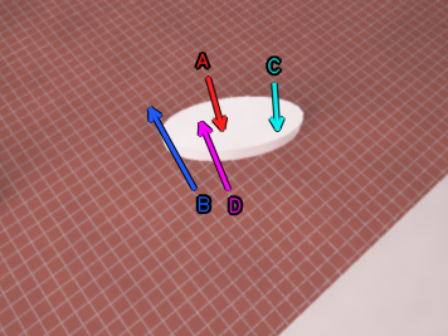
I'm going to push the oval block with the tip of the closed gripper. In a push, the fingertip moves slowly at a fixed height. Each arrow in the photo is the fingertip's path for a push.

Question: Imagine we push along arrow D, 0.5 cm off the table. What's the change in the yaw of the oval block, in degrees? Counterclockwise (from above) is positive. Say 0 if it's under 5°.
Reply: -39
